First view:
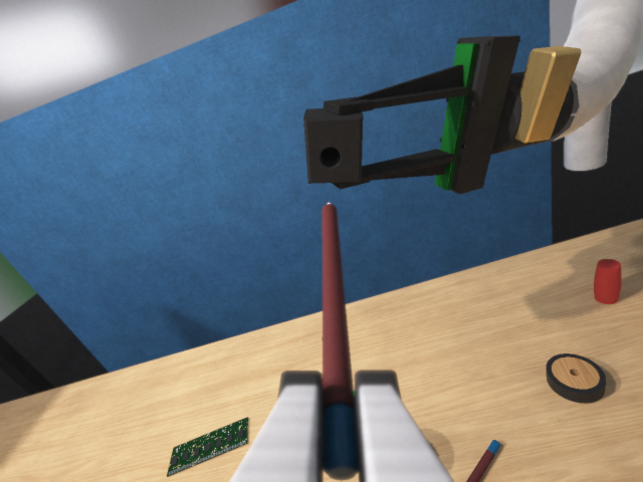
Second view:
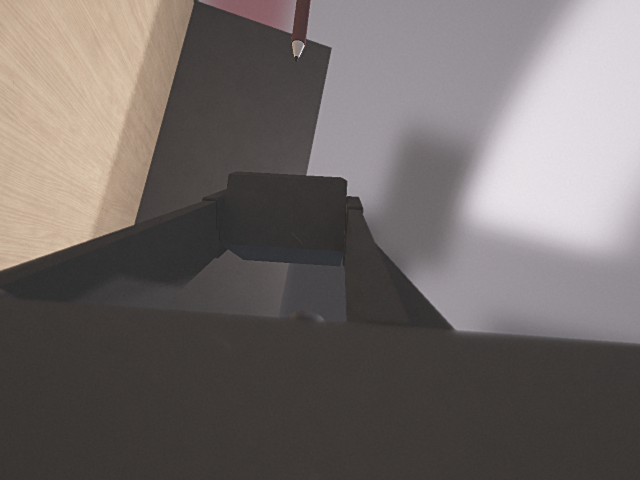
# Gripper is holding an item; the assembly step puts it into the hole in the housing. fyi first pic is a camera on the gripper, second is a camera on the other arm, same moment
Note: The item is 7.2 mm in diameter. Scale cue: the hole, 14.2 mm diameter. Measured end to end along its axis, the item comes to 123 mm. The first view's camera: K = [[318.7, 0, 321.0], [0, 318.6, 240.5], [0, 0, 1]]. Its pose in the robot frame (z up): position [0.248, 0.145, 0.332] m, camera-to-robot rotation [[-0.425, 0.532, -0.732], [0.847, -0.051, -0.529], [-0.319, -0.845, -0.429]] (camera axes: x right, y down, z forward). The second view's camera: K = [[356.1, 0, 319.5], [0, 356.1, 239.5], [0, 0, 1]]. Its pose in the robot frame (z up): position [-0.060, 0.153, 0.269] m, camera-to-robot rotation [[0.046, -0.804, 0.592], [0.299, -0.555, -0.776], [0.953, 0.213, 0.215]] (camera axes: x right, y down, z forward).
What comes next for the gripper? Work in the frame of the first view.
It's lined up and straight, so slide it straight in.

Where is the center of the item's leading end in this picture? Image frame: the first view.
(329, 202)

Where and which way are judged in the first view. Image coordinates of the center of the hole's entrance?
(330, 157)

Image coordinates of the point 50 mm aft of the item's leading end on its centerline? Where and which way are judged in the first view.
(331, 256)

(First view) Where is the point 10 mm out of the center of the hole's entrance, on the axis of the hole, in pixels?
(330, 162)

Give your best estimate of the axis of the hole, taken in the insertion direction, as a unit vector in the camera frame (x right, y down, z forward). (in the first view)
[0.02, -0.55, 0.84]

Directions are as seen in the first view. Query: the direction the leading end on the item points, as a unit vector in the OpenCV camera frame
[0.00, -0.52, 0.85]

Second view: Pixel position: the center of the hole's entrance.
(285, 191)

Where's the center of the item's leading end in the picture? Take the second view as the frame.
(296, 61)

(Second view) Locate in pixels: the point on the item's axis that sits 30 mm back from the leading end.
(302, 9)

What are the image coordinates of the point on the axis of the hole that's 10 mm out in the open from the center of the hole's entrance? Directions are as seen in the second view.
(287, 170)

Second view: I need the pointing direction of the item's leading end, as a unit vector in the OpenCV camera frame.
[-0.10, 0.98, -0.19]

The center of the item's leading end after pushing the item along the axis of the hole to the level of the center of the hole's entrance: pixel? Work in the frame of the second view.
(283, 191)

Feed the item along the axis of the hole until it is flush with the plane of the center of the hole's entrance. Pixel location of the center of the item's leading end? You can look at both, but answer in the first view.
(329, 159)

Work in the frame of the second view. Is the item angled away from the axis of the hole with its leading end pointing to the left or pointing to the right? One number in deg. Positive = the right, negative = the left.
-1

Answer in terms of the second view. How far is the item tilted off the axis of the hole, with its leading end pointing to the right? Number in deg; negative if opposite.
-1
